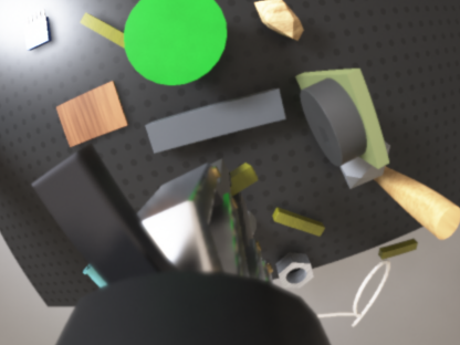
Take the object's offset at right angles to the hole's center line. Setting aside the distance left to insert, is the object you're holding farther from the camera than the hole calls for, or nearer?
Farther

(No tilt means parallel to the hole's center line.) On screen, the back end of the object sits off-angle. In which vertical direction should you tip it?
Up

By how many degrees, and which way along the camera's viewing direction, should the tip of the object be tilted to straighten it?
14° toward the camera
